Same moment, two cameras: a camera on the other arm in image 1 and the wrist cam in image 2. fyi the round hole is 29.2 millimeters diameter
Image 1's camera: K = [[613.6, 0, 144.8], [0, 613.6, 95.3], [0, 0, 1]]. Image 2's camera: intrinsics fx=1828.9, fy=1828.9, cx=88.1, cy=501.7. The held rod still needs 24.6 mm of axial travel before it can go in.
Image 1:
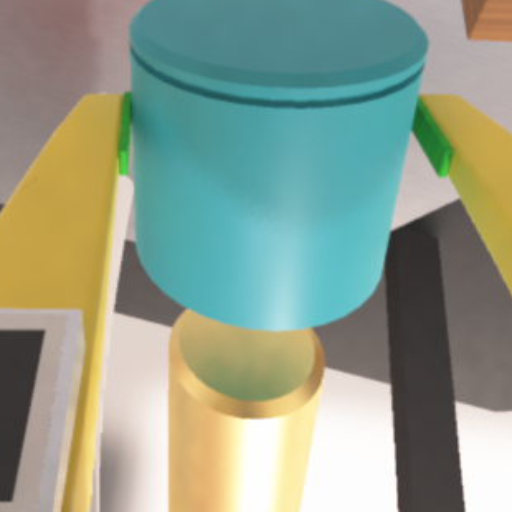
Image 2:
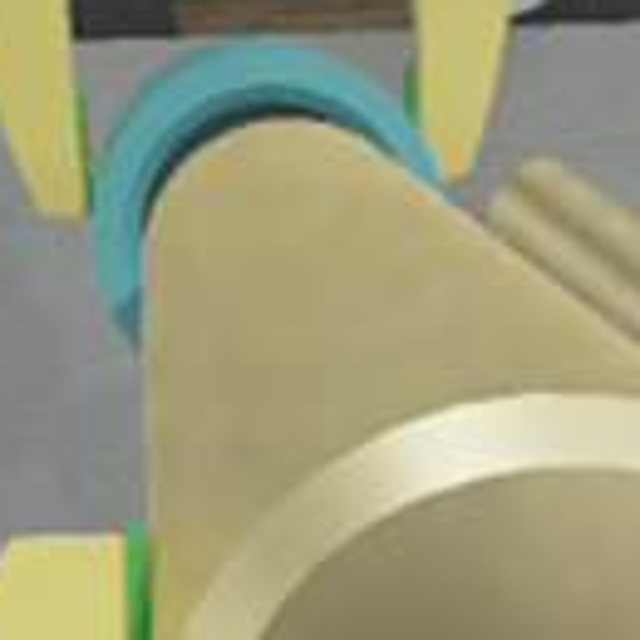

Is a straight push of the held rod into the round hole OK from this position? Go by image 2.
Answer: Yes. It's lined up and straight, so push it straight in.

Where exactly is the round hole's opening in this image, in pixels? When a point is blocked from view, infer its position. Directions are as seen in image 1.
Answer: (255, 235)

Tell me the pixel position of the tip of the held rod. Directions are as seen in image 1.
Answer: (246, 341)

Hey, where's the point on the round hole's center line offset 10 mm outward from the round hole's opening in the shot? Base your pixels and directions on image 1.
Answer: (251, 280)

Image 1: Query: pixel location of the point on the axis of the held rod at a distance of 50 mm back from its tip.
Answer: (232, 501)

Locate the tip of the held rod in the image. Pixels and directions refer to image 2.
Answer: (283, 263)

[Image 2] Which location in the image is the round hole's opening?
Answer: (268, 233)

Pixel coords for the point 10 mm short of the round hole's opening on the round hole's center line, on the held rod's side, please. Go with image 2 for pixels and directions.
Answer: (275, 246)

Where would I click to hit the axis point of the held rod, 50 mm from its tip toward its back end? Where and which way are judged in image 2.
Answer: (336, 367)

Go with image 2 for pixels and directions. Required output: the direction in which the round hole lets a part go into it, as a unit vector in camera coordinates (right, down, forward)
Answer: [0.02, -0.28, 0.96]

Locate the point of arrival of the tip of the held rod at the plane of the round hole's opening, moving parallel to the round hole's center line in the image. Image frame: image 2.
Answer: (266, 229)

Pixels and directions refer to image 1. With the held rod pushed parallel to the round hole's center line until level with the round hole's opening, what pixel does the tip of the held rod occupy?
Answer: (254, 237)
